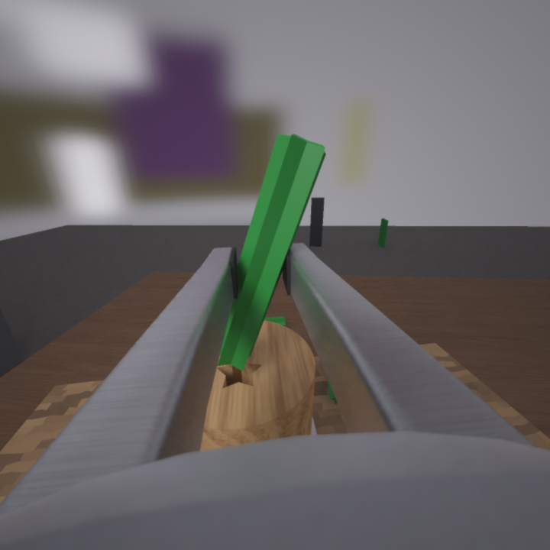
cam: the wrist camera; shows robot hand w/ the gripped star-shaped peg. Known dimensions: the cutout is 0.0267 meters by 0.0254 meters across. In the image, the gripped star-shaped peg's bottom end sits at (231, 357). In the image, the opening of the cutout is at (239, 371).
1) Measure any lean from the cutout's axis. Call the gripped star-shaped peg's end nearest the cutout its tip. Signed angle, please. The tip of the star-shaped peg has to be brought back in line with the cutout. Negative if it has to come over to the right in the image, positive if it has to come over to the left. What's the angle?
-19°
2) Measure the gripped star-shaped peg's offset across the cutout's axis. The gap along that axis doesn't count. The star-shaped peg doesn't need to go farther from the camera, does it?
Yes, it does.
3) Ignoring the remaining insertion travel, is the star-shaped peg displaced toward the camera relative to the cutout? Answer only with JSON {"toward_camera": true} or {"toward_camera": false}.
{"toward_camera": true}
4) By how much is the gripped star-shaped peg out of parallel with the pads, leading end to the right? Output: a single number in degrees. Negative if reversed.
-21
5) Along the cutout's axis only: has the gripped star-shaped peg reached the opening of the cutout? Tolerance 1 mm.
No
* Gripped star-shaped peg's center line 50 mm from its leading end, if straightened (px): (223, 270)
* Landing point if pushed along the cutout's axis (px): (232, 376)
